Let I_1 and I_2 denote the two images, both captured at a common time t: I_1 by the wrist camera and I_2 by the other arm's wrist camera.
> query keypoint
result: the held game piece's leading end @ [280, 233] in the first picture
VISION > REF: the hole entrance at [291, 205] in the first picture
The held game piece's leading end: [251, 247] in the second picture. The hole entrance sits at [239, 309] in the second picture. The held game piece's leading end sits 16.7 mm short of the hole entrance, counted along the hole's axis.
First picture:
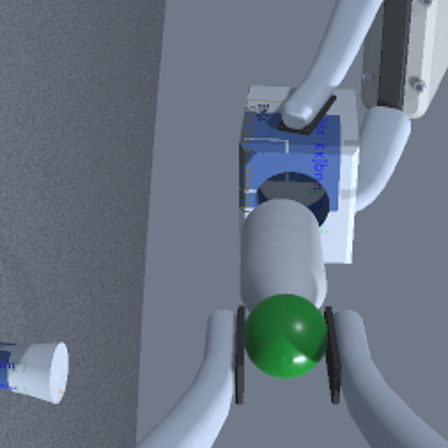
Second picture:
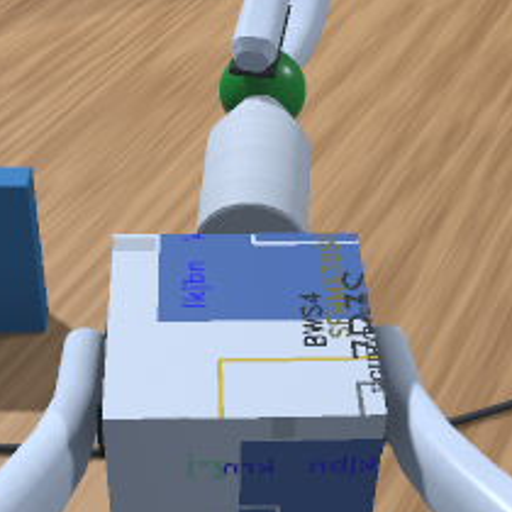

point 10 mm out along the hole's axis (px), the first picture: [290, 226]
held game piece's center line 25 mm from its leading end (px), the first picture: [283, 289]
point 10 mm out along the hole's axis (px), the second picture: [237, 265]
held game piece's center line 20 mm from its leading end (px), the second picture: [257, 167]
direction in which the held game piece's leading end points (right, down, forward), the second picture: [-0.06, 0.64, -0.76]
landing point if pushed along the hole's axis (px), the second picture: [255, 319]
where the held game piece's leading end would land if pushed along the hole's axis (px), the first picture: [283, 196]
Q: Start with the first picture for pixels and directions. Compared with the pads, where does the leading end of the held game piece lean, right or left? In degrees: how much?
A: 0°
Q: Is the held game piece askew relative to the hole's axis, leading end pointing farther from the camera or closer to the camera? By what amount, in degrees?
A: 5° farther
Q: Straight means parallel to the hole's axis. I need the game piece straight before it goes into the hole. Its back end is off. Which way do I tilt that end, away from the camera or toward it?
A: Away from the camera.
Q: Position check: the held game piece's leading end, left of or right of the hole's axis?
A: left
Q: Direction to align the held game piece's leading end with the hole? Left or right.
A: right
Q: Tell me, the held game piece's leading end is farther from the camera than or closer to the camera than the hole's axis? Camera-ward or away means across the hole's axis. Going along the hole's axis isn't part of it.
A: closer
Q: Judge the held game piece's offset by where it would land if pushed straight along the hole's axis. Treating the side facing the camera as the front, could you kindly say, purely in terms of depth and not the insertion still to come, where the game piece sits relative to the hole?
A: In front of it
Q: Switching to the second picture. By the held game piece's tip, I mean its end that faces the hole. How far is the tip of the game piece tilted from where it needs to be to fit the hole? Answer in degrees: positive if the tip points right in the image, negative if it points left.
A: -5°
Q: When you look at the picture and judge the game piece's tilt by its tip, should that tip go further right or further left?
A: The tip should go further right.
